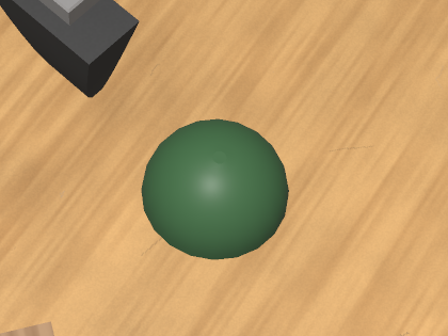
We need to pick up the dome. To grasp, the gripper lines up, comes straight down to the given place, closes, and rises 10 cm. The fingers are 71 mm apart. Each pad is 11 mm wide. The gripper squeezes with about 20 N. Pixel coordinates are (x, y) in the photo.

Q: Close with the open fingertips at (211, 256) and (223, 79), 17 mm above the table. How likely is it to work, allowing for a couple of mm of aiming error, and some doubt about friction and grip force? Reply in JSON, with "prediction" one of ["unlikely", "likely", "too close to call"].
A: {"prediction": "unlikely"}
